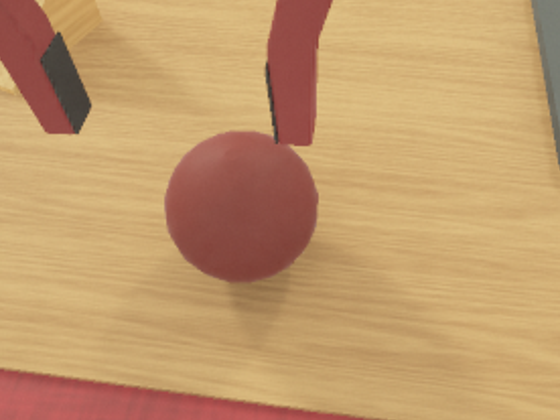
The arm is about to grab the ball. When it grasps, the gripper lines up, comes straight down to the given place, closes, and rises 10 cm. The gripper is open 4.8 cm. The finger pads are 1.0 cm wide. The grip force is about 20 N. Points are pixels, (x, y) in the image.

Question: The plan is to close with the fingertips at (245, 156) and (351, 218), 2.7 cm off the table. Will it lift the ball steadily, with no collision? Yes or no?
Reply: No
